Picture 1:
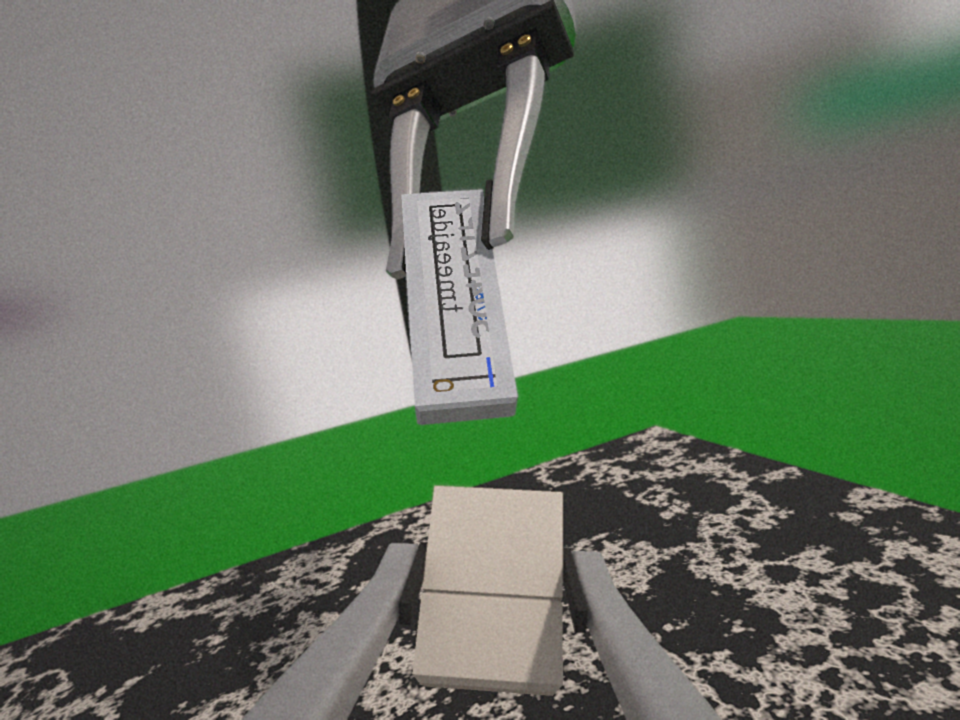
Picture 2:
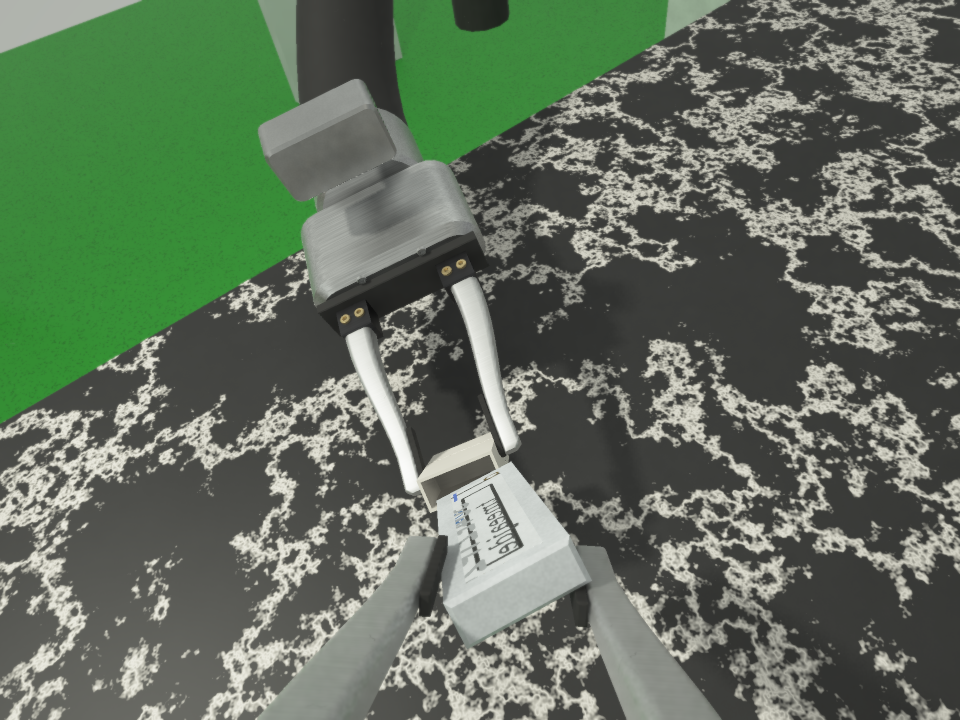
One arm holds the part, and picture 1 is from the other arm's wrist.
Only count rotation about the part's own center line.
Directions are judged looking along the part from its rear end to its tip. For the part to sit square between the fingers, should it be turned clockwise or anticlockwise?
Clockwise
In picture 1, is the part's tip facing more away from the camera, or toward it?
Toward
